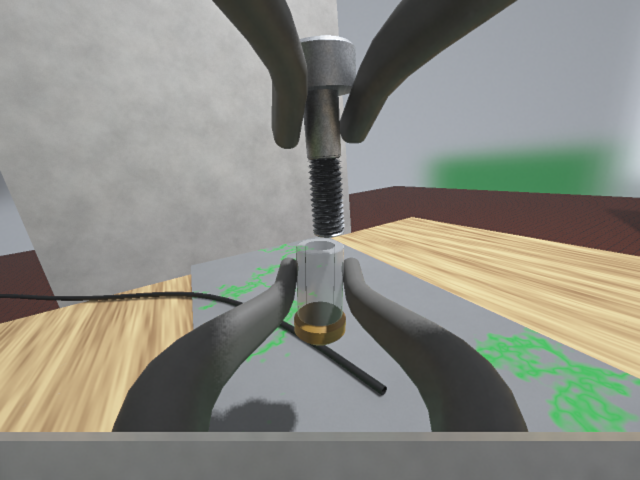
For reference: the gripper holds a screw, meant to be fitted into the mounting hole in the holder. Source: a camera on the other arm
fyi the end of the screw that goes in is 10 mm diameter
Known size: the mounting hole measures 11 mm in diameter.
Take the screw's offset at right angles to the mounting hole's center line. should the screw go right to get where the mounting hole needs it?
no

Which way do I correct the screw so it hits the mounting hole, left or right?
left

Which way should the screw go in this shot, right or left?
It should go left.

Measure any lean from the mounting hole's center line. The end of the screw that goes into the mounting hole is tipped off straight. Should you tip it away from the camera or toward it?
toward

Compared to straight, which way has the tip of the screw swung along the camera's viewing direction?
Away from the camera

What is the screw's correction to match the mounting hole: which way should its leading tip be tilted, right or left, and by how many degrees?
Left, 4 degrees

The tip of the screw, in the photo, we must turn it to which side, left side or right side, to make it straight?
left

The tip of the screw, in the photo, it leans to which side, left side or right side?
right

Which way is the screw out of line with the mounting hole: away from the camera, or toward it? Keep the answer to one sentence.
It is out of line toward the camera.

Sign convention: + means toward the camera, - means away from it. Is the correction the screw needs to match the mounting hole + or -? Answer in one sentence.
The correction is -.
